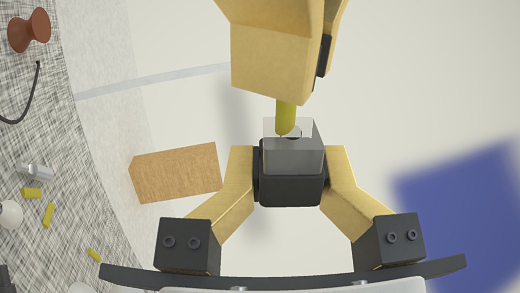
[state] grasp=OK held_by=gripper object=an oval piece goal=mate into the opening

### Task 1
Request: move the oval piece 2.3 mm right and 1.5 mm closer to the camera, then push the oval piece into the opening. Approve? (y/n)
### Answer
No. Tilt the oval piece's tail end 13° farther from the camera, pivoting on its leading end. Turn it 27° counterclockwise, as seen from its tail end. Then make that move, and push it straight in.
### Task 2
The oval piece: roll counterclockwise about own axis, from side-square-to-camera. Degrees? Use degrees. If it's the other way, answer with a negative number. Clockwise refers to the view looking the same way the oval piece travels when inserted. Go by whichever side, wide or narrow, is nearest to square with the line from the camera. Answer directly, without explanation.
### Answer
-21
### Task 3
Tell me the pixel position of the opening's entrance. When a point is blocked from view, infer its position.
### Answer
(291, 131)
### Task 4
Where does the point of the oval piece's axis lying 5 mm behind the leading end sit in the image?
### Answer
(285, 114)
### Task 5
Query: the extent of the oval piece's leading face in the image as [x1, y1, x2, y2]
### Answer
[274, 117, 295, 135]
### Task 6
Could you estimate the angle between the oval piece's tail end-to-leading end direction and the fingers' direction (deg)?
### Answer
8
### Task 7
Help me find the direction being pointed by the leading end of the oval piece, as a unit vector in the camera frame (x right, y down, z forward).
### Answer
[0.01, 0.73, 0.69]
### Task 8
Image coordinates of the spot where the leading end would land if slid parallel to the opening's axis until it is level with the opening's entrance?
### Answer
(285, 129)
